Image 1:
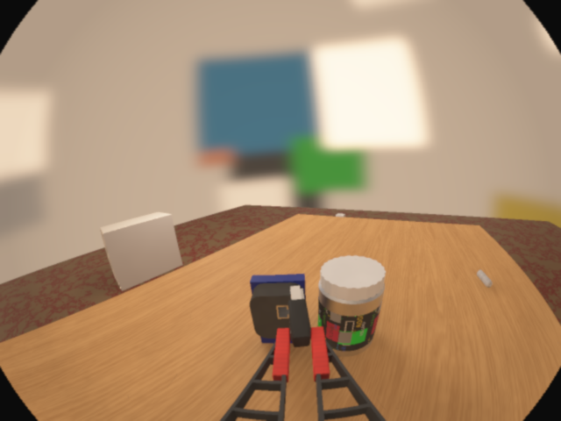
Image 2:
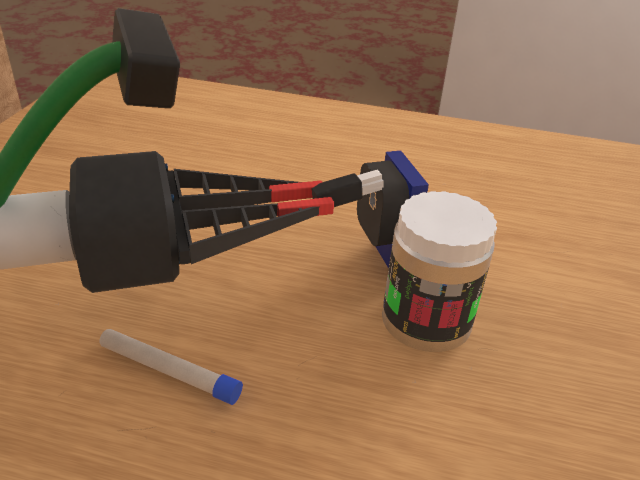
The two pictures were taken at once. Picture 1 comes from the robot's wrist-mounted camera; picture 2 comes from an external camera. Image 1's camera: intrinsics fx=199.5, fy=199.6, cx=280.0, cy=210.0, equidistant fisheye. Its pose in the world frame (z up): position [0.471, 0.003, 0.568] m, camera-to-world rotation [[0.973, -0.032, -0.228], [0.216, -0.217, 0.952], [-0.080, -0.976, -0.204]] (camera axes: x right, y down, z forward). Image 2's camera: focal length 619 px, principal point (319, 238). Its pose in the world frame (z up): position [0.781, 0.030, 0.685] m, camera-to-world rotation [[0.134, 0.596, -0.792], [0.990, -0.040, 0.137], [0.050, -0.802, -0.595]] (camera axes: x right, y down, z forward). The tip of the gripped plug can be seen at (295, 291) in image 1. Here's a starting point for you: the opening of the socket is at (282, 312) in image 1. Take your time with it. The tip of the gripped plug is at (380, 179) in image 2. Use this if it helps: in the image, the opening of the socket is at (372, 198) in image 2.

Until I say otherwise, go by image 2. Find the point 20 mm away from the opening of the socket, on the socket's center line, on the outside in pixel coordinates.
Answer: (344, 201)
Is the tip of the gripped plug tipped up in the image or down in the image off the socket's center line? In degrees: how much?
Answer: 9° up
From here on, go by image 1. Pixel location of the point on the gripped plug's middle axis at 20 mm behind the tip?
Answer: (297, 311)
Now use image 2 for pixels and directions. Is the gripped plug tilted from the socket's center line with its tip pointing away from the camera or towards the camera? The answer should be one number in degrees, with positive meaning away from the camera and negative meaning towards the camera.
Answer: -1
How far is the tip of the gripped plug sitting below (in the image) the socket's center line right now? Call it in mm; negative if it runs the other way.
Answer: -11.8
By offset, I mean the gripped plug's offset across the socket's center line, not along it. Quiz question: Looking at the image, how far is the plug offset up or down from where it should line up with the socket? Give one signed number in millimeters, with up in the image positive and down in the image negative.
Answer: +11.8 mm
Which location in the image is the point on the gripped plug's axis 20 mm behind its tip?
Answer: (351, 187)
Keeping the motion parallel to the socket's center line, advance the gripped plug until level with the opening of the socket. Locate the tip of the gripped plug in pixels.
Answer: (381, 179)
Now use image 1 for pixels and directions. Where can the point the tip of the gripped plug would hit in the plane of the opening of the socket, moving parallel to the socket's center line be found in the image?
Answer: (295, 290)
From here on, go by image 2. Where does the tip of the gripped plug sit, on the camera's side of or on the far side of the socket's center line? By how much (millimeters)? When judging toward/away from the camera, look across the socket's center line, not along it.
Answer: 21.0 mm to the camera's side
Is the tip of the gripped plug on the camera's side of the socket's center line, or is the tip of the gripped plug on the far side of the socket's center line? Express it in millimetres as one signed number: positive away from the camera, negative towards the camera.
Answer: -21.0
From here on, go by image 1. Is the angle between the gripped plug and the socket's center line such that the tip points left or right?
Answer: Left
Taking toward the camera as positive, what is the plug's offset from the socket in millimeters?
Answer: 22.4 mm
